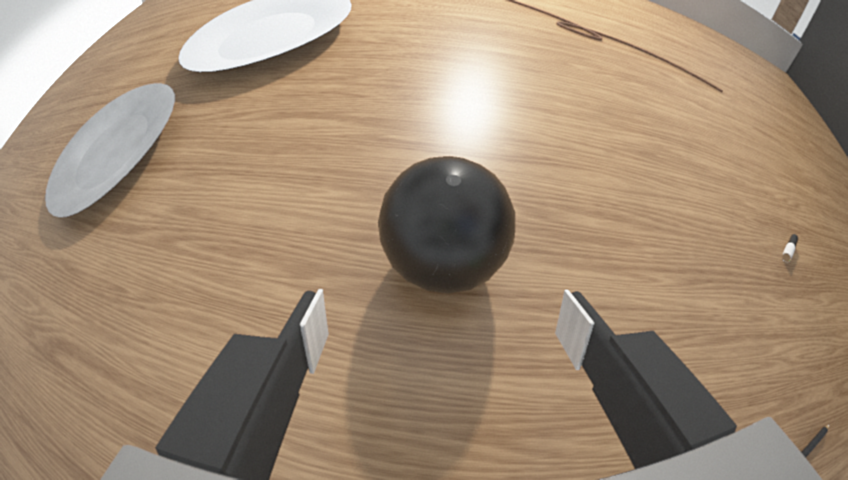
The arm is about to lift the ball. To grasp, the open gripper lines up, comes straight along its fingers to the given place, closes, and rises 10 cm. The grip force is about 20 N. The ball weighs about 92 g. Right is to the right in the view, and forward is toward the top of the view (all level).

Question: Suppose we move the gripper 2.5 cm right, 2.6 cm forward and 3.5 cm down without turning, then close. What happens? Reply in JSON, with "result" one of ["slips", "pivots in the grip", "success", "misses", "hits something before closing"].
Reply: {"result": "hits something before closing"}

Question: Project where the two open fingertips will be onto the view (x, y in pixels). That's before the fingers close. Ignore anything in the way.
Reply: (404, 283) and (571, 282)

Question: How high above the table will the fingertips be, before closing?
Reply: 2.9 cm

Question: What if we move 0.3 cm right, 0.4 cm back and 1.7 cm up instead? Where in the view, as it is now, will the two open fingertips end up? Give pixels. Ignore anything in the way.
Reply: (321, 305) and (590, 303)

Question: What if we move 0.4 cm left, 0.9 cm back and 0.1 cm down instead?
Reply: (313, 338) and (551, 337)

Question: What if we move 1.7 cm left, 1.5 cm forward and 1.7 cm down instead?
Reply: (299, 289) and (499, 292)
